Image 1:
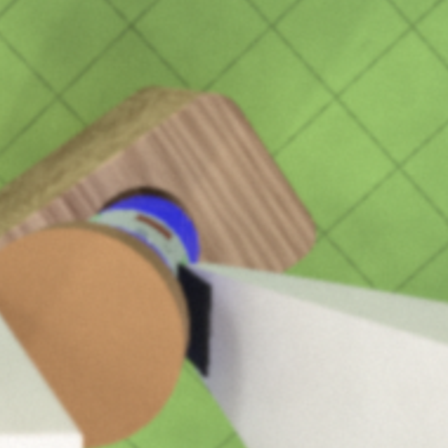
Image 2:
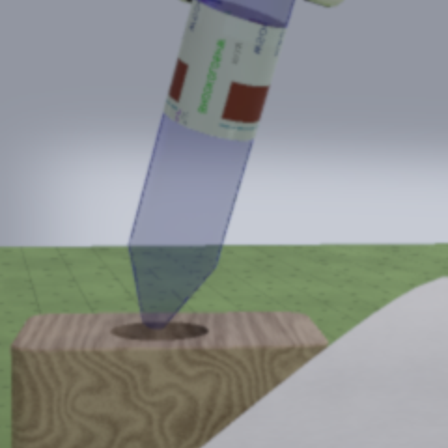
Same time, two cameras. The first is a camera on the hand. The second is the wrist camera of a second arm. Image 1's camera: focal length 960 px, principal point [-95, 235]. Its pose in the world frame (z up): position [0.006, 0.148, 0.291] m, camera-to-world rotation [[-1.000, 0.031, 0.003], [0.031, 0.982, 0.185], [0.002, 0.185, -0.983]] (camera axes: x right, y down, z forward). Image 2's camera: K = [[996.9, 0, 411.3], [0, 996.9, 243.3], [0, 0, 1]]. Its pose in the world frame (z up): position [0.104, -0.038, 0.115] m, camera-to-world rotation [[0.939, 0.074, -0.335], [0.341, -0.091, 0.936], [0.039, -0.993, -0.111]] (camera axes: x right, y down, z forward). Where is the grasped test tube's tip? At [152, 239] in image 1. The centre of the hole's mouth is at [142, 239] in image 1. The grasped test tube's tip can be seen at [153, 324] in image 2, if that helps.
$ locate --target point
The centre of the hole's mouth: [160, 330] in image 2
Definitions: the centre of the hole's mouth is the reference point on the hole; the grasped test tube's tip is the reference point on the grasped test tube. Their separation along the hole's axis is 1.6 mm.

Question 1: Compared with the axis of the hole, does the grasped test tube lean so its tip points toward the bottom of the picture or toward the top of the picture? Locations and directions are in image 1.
down
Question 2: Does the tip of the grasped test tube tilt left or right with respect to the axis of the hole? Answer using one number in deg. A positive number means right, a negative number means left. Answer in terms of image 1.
+20
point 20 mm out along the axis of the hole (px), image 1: [164, 256]
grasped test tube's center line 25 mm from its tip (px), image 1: [142, 251]
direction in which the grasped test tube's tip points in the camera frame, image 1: [0.33, -0.10, 0.94]
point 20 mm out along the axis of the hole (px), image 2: [161, 259]
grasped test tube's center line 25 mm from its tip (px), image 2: [176, 243]
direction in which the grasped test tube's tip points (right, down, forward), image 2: [-0.32, 0.90, 0.29]
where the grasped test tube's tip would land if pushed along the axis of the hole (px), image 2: [153, 330]
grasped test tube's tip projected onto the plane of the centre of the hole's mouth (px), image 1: [151, 238]
